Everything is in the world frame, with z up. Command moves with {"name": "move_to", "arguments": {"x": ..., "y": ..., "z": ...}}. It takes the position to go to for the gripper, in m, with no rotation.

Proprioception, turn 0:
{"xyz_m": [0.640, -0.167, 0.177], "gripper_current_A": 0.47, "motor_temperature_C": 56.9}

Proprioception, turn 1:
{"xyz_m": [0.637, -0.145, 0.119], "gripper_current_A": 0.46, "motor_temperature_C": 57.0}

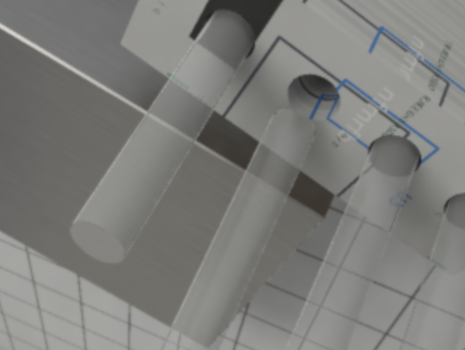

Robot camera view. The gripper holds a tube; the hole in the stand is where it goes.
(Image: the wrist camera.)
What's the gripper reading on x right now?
0.637 m

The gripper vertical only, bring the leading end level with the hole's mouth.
{"name": "move_to", "arguments": {"x": 0.637, "y": -0.145, "z": 0.116}}

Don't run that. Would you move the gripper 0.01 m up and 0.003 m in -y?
{"name": "move_to", "arguments": {"x": 0.637, "y": -0.148, "z": 0.129}}

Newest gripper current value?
0.46 A

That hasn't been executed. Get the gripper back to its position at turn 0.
{"name": "move_to", "arguments": {"x": 0.640, "y": -0.167, "z": 0.177}}
